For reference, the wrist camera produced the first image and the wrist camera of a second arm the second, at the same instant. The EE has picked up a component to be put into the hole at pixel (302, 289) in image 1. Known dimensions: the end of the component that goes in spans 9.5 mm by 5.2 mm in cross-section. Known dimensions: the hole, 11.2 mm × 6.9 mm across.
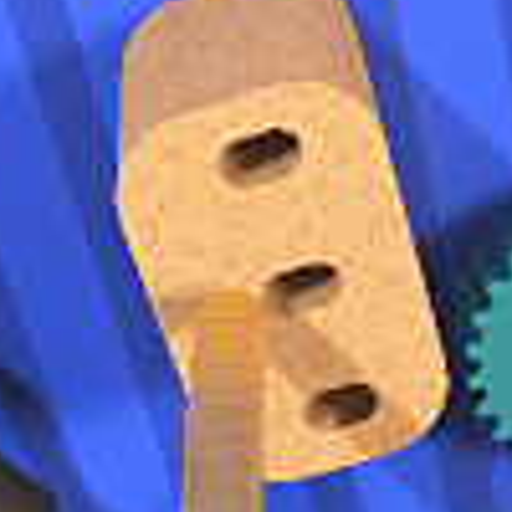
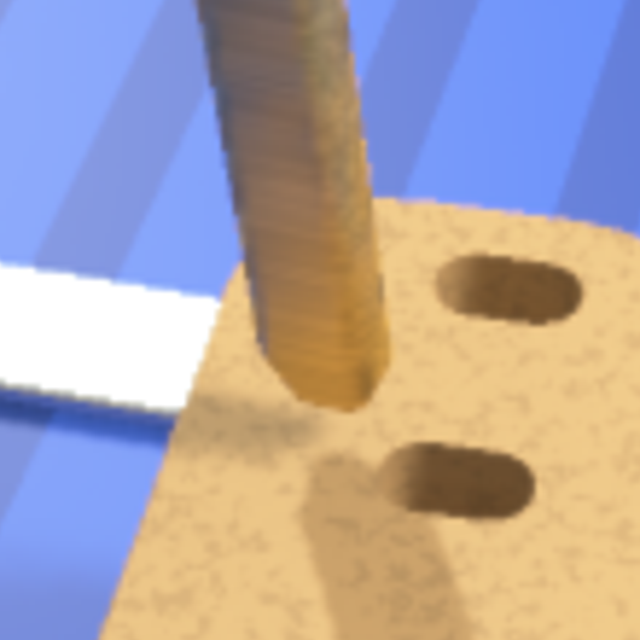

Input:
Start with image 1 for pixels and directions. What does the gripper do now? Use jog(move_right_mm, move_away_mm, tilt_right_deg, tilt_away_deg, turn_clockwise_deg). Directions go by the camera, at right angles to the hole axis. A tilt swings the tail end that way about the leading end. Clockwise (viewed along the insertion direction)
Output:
jog(9.8, 1.6, 3, -1, -11)
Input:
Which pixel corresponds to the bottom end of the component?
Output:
(231, 300)
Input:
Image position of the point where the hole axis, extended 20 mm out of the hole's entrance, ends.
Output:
(312, 362)
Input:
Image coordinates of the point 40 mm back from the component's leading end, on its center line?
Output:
(223, 468)
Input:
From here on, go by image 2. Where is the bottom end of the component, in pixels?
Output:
(332, 392)
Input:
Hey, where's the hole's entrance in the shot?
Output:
(456, 481)
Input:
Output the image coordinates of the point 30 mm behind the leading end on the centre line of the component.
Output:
(276, 33)
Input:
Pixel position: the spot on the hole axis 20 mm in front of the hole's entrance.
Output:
(450, 261)
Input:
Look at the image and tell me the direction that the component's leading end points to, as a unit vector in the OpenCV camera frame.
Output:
[0.01, 0.61, 0.79]
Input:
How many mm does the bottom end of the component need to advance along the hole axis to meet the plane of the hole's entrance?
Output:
3 mm
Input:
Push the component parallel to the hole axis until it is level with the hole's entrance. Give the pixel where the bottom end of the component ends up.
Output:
(335, 428)
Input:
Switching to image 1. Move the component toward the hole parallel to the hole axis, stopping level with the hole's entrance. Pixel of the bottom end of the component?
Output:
(230, 288)
